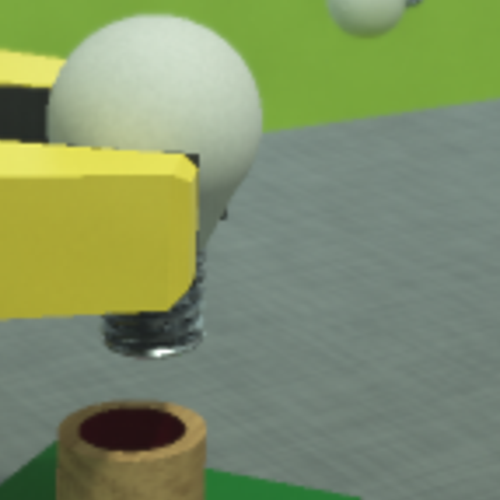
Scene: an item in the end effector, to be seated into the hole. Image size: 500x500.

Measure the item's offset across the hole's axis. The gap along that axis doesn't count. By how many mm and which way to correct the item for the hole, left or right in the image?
2 mm left
